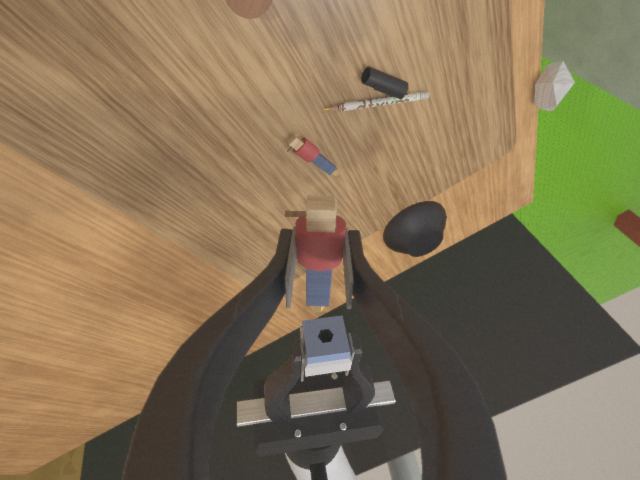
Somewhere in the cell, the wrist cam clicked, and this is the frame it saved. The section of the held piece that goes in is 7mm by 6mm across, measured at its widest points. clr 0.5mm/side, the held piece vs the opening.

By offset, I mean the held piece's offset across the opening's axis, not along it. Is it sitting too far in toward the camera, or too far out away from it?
Too far out away from it
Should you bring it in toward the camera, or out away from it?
In toward the camera
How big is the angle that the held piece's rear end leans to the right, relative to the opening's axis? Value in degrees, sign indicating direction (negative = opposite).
0
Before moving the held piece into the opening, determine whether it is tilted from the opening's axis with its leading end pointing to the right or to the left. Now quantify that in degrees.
0°
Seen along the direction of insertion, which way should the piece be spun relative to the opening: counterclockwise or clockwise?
It should be spun counterclockwise.
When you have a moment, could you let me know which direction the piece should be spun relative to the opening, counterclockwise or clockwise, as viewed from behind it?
Counterclockwise
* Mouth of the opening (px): (325, 335)
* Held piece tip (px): (317, 307)
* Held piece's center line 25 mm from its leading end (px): (318, 278)
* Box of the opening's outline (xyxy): [318, 329, 332, 342]
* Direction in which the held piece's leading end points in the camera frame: [-0.03, 0.66, 0.75]
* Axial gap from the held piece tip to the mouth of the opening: 24 mm
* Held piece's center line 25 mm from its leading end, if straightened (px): (318, 278)
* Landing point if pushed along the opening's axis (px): (316, 329)
